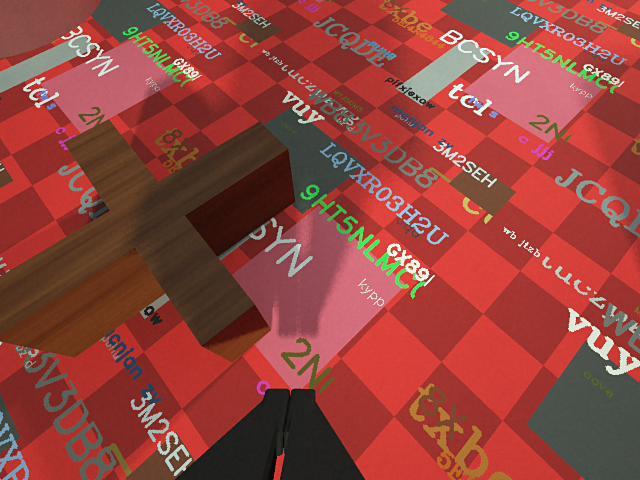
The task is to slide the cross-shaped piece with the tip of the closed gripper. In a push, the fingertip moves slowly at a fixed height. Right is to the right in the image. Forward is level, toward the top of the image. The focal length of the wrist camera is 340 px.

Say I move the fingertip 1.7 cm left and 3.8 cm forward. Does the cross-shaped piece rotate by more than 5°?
Yes.
